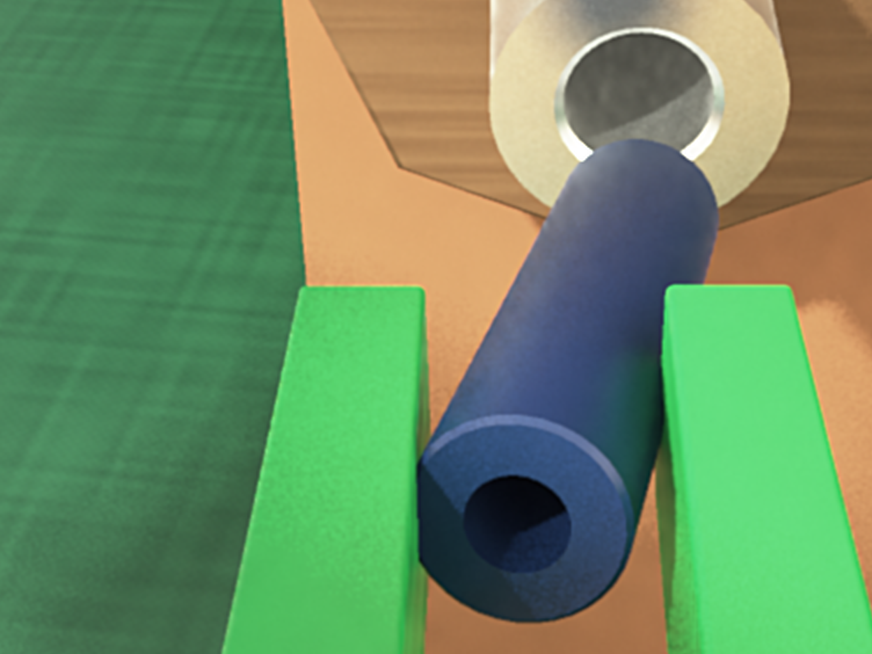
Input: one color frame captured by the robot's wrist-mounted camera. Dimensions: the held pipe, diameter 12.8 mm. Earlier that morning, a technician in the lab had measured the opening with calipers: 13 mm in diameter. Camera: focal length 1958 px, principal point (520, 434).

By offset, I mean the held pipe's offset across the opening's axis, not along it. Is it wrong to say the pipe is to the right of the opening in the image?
Yes
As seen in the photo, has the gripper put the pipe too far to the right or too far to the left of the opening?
It has put it too far to the left.
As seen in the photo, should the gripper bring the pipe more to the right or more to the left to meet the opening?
It should bring it more to the right.
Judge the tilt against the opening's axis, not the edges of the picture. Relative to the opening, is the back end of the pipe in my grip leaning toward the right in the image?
No
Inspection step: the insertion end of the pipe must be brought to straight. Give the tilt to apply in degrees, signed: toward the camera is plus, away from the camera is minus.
16°
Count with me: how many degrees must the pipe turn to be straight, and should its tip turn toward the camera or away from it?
16 degrees, toward the camera.
